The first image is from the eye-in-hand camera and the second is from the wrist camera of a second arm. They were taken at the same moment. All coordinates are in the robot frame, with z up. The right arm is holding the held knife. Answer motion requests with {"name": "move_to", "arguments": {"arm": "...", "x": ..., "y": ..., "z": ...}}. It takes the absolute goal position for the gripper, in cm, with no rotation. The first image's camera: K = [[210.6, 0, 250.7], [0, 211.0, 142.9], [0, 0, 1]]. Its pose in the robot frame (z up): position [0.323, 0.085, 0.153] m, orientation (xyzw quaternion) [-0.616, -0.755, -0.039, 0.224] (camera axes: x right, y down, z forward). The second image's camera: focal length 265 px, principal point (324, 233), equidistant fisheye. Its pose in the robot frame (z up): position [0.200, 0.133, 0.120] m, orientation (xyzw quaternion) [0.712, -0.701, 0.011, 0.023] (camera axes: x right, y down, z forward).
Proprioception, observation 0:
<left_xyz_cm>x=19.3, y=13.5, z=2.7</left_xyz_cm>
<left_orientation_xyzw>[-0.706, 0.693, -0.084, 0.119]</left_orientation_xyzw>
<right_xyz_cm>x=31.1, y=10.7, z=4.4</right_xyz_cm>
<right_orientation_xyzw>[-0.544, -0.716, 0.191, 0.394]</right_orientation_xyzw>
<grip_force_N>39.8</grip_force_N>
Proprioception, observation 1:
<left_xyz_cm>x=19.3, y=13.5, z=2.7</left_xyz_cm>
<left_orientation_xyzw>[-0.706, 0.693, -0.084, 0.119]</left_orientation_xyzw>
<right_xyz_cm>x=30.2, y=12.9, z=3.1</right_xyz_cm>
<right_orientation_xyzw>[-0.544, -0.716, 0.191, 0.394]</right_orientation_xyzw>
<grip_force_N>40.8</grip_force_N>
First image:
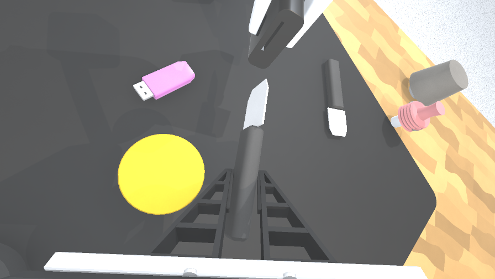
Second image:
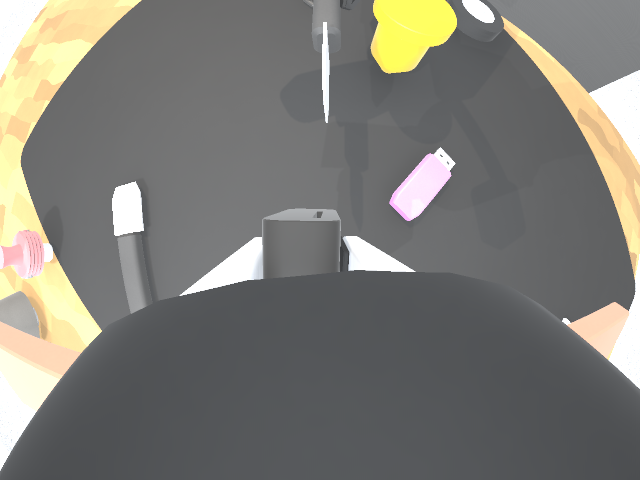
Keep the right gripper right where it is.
{"name": "move_to", "arguments": {"arm": "right", "x": 30.2, "y": 12.9, "z": 3.1}}
